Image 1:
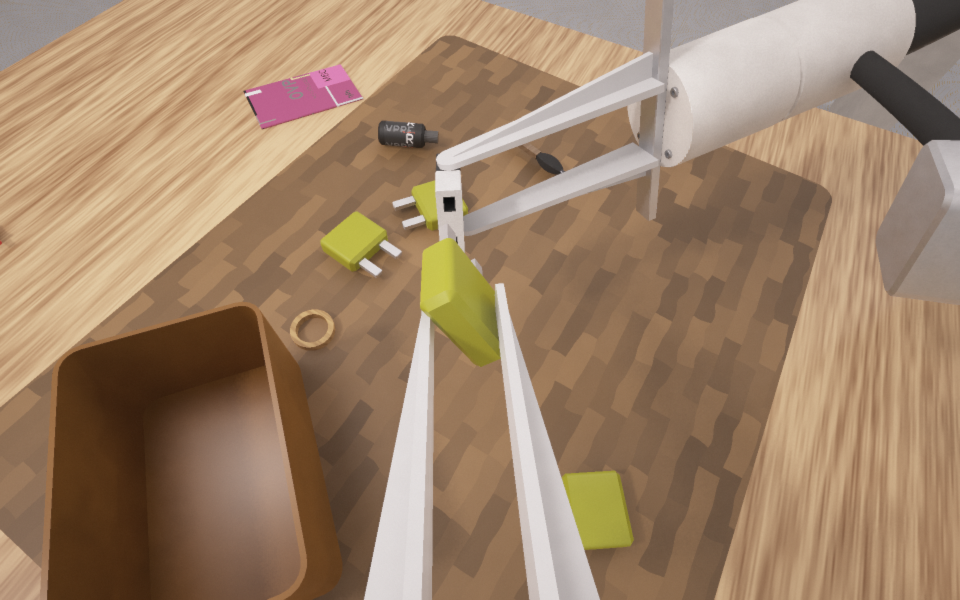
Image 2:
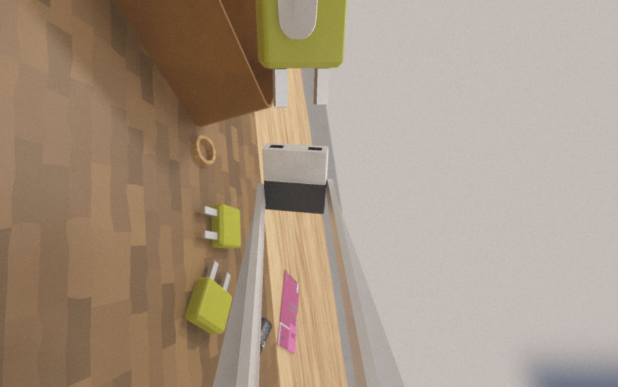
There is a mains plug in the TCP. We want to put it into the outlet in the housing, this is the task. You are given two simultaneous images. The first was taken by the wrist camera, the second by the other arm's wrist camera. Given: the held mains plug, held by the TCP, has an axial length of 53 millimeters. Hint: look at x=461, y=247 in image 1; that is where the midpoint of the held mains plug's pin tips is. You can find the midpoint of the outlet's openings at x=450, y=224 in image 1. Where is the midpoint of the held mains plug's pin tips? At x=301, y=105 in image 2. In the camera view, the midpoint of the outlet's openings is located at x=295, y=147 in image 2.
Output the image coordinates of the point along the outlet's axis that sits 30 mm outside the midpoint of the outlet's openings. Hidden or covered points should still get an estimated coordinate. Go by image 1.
x=451, y=263
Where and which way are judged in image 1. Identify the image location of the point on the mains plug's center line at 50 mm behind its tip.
x=466, y=329
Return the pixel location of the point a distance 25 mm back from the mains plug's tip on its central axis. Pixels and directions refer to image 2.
x=301, y=51
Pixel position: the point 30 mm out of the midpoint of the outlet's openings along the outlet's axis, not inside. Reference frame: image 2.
x=296, y=91
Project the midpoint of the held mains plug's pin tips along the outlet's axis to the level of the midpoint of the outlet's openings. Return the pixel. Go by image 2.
x=300, y=150
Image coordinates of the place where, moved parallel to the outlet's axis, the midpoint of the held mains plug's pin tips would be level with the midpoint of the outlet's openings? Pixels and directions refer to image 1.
x=459, y=217
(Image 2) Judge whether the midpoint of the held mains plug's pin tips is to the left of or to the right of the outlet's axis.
right
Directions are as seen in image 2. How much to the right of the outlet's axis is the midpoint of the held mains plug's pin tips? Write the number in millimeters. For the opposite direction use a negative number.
3
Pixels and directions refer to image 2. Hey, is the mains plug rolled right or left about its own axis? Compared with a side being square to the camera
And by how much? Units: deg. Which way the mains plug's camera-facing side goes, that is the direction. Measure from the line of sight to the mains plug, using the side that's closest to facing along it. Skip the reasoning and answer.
right, 21 deg
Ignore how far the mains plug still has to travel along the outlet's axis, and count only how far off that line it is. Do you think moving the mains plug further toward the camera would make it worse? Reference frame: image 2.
Yes
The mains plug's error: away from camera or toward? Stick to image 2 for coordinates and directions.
Toward the camera.
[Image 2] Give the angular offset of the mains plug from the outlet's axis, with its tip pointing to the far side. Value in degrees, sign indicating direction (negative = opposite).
0
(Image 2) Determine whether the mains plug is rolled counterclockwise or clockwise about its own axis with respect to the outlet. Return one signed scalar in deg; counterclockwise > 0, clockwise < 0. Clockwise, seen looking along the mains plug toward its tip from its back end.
30
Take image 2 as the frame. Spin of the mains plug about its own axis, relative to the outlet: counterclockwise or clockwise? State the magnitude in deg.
counterclockwise, 30 deg
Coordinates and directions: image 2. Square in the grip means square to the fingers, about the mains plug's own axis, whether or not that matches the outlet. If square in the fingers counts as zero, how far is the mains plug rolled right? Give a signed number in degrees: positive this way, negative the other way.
30
